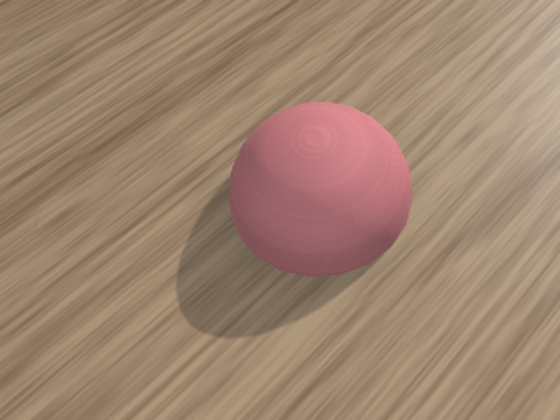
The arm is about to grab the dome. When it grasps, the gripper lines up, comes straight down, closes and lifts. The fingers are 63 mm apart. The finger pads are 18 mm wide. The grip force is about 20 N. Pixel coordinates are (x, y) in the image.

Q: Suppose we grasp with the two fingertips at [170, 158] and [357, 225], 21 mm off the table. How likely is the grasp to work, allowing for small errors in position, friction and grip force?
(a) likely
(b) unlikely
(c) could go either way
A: b
